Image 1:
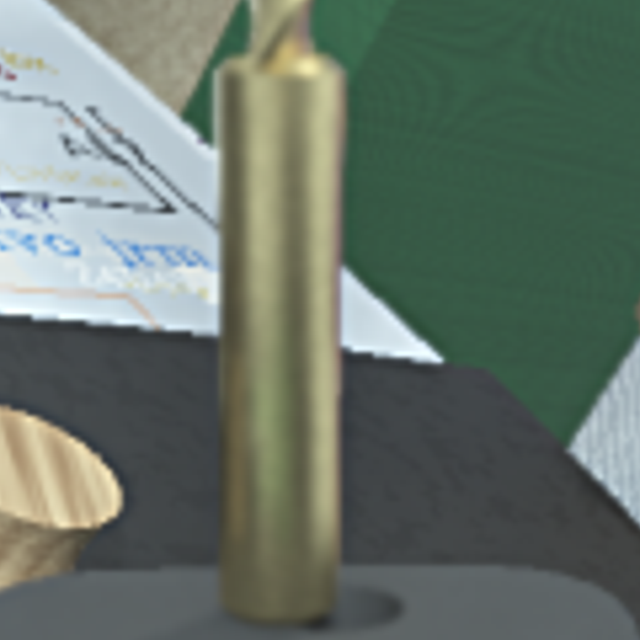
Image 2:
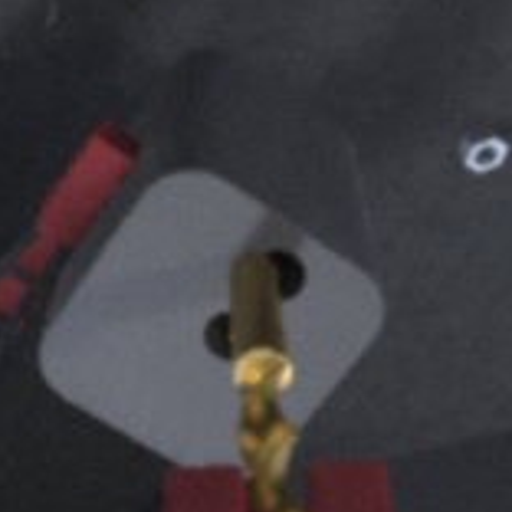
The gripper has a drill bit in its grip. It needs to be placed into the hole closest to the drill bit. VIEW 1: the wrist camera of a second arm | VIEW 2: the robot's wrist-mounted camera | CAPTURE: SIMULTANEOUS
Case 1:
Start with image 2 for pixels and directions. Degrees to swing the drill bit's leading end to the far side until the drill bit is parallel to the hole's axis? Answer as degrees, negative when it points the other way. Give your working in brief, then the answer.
Leading end at [252, 272]
50 mm back along its center line: [271, 464]
If it were straight, that would be at [252, 475]
The difference has a component of 10.9 px to the near side
At about 8.23 px/mm, that's 10.9 / 8.23 = 1.3 mm
Its tail end leans asin(1.3 / 50) = 1° that way, so its leading end points to the far side
Final answer: -1
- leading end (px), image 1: [278, 612]
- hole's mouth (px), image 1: [335, 607]
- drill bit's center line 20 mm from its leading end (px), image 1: [279, 257]
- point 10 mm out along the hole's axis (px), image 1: [334, 437]
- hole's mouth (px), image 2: [277, 276]
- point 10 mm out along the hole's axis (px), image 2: [279, 308]
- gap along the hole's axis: 0.3 mm
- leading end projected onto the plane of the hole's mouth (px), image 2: [252, 272]
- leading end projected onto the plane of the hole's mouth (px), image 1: [278, 617]
